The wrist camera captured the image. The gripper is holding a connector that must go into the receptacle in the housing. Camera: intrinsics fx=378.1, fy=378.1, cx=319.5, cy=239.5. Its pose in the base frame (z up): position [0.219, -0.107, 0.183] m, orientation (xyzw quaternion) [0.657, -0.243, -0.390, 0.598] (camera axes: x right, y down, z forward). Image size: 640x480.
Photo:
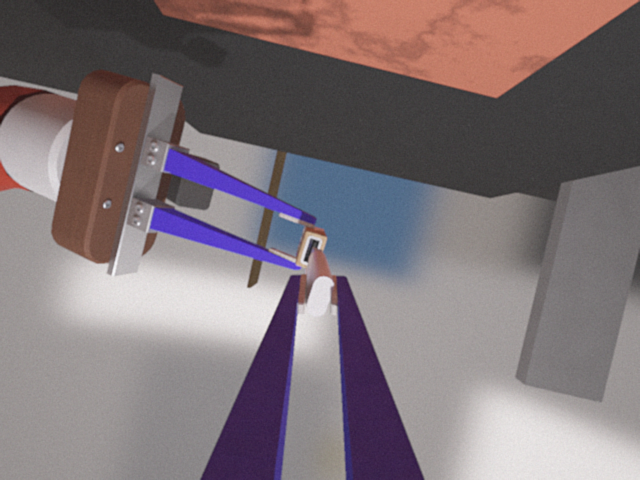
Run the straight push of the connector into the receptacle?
Yes. It's lined up and straight, so push it straight in.
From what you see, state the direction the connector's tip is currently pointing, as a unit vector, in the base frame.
[-0.85, -0.51, -0.15]
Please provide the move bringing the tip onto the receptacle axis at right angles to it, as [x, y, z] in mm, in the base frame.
[-0.2, 0.3, 0.0]
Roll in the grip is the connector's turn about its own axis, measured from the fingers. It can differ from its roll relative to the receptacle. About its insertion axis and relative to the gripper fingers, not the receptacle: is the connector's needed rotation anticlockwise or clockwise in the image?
anticlockwise
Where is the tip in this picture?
[313, 260]
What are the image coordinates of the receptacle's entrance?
[311, 251]
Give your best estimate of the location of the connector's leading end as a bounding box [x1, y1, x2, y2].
[304, 246, 322, 274]
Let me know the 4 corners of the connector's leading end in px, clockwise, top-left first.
[312, 246], [322, 249], [314, 274], [304, 271]
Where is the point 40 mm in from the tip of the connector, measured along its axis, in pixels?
[318, 288]
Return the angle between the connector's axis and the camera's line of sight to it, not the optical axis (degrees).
14 degrees
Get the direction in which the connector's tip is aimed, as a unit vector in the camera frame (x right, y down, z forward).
[-0.06, -0.19, 0.98]
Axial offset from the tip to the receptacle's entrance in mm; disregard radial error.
Unclear from nearly end-on: about 10 to 30 mm. A side view would settle it.
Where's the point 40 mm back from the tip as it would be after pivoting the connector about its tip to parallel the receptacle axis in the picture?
[318, 288]
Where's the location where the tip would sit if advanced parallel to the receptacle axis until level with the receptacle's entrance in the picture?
[312, 251]
